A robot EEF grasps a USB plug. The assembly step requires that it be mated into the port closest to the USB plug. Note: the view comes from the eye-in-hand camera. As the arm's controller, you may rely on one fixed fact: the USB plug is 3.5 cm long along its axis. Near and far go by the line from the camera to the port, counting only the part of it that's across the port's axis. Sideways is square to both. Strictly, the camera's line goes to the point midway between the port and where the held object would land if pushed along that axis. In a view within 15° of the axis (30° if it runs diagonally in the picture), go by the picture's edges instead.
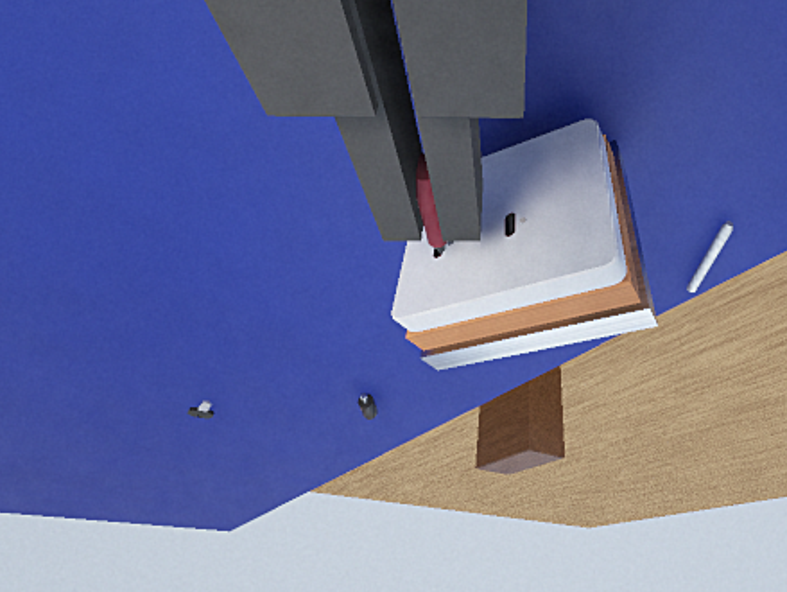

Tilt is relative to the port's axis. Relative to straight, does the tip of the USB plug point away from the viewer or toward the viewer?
away

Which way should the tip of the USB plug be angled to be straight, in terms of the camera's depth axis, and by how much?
Toward the camera, 20°

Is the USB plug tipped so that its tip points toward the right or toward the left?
Its tip points toward the left.

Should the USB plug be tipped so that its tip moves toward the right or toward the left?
Its tip should move toward the right.

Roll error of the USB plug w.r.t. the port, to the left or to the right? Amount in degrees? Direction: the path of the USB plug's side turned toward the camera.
0 deg

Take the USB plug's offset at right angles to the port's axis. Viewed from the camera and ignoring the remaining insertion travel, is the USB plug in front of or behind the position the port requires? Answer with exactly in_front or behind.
in_front

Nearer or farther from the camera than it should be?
nearer

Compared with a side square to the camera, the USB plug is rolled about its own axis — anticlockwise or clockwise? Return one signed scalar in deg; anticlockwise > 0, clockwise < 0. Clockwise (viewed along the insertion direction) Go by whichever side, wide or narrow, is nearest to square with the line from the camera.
-15
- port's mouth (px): (439,246)
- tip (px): (442,242)
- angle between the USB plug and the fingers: 0 deg
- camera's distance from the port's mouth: 15.0 cm
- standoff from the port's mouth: 1.8 mm
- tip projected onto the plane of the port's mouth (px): (445,245)
